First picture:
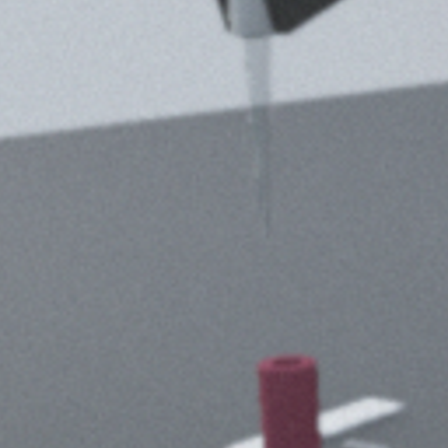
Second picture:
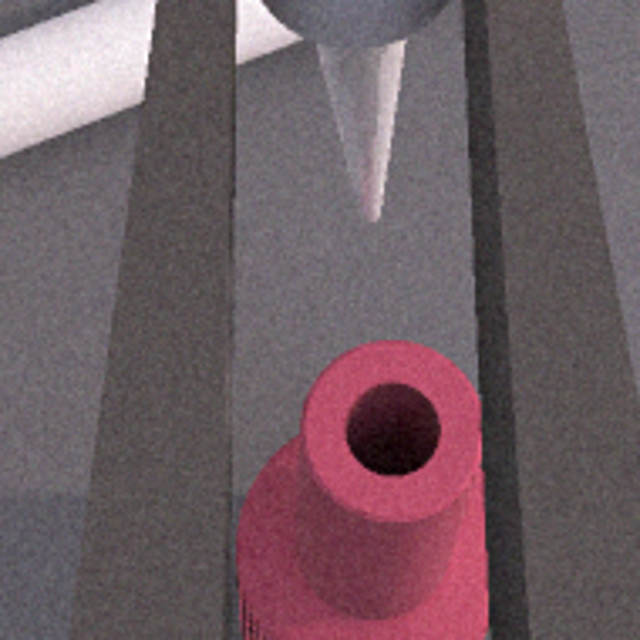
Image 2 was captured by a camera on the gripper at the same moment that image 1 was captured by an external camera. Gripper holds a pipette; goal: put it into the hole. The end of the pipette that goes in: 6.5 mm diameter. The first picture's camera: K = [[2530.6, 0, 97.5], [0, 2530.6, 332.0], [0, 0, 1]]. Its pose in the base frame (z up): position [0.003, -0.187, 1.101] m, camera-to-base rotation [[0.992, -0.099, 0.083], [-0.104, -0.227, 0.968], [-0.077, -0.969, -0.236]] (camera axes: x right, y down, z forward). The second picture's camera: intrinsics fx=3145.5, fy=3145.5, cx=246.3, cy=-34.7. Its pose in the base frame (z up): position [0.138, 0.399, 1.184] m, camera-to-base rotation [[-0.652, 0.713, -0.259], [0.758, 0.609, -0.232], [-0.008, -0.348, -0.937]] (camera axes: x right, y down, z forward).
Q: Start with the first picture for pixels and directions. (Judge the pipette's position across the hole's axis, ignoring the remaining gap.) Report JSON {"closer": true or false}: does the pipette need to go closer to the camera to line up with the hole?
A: {"closer": false}
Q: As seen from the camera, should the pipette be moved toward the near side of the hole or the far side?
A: far
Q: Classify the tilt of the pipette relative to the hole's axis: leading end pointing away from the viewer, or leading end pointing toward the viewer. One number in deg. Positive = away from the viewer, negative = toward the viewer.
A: 2.6
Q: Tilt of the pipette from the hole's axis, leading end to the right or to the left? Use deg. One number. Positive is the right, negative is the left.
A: -1.2
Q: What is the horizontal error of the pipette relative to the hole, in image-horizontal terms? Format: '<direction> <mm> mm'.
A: left 3.1 mm
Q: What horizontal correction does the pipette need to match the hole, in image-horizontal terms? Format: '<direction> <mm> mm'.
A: right 3.1 mm
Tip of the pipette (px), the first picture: (265, 237)
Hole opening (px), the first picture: (287, 362)
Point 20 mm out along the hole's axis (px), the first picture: (281, 278)
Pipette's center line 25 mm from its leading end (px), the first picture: (261, 128)
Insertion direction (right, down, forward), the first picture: [0.08, 0.97, 0.24]
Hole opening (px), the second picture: (392, 429)
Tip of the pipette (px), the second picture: (370, 213)
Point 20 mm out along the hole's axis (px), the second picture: (403, 368)
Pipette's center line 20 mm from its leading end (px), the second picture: (364, 114)
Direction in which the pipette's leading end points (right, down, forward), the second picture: [0.05, 0.37, 0.93]
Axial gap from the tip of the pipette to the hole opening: 31.4 mm
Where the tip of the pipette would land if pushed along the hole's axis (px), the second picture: (358, 327)
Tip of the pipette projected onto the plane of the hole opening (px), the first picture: (274, 371)
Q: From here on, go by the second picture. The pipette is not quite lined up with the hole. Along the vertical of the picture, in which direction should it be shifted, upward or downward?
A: Downward
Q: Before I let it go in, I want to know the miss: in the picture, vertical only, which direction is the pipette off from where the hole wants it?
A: Up
